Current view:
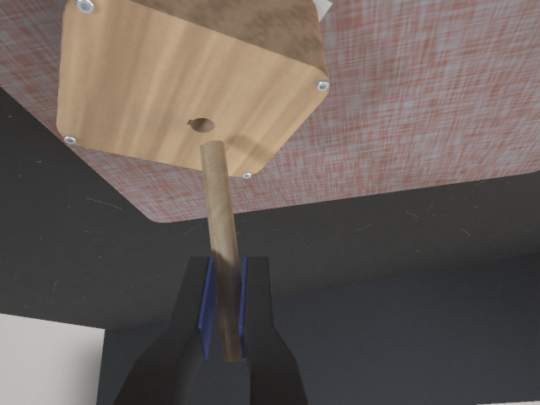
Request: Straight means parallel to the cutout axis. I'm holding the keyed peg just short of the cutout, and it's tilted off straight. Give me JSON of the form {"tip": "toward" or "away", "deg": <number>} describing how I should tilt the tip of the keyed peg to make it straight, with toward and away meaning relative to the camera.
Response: {"tip": "away", "deg": 14}

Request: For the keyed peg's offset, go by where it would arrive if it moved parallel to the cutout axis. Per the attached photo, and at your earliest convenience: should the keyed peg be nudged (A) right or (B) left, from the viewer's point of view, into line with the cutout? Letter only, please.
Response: B

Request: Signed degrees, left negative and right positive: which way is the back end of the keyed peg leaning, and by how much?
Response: +6°

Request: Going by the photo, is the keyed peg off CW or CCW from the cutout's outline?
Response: It's off 27° CCW.

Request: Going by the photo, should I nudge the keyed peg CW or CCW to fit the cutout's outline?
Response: Nudge it 27° CW.

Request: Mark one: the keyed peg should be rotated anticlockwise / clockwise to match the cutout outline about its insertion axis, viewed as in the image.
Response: clockwise
